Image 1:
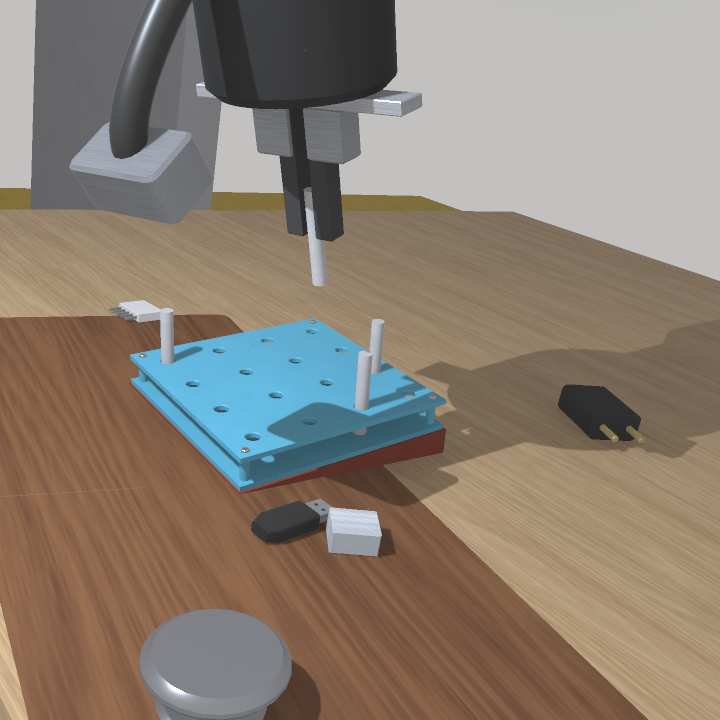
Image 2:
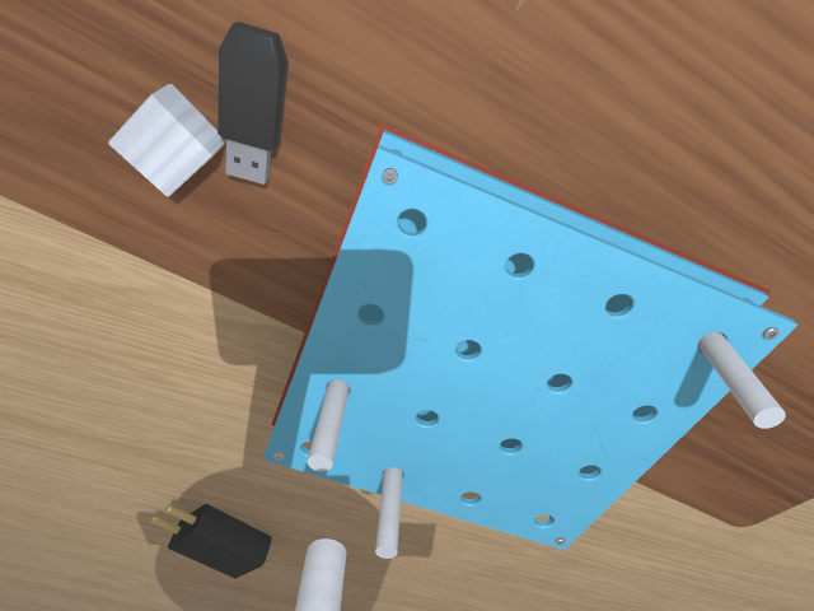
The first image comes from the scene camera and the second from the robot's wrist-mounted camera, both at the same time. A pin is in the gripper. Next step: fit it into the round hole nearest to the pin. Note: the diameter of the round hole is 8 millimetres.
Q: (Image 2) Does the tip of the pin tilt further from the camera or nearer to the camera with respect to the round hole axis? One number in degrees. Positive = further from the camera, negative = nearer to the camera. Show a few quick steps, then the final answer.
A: If it were straight, the pin would be seen about 60° from end-on
It's seen about 51° from end-on
Its tail end leans 60 - 51 = 9° nearer to the camera, so its tip points further from the camera
Answer: 9

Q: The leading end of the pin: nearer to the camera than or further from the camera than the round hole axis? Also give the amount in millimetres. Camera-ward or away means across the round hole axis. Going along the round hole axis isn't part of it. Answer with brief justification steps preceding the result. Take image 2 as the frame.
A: Image 2: tip at (326, 552), round hole at (370, 315)
Image 1: tip at (320, 283), round hole at (309, 420)
Let g be the gap along the axis, d the offset away from image 2's camera, and s the offset to the right in image 2
s ≈ 0.6 mm
In image 2 it looks 45.5 mm out along the axis: 0.57 g + 0.82 d = 45.5
In image 1 it looks 67.6 mm out along the axis: 0.88 g + 0.34 d + 0.34 s = 67.6
Solving: g = 75.4 mm, d = 3.1 mm
Answer: further, 3.1 mm
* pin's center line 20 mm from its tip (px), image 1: (316, 244)
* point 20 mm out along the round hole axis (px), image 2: (362, 355)
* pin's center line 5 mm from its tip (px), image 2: (322, 576)
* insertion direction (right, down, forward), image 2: [0.05, -0.54, 0.84]
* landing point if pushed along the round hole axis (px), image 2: (371, 324)
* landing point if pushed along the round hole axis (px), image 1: (313, 418)
